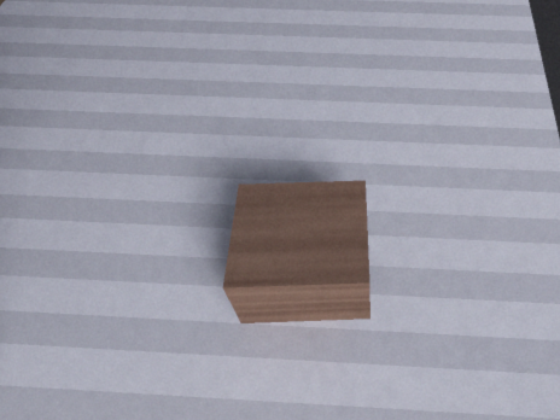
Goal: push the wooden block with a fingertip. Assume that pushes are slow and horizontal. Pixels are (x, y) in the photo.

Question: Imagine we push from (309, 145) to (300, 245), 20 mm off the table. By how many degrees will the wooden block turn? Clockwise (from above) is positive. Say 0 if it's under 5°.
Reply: 0
